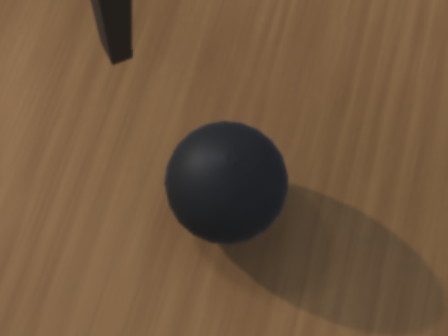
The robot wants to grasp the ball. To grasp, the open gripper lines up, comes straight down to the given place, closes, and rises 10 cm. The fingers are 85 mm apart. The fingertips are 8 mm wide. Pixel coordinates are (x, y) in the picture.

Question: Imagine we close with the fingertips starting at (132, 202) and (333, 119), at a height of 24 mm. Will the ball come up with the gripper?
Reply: Yes
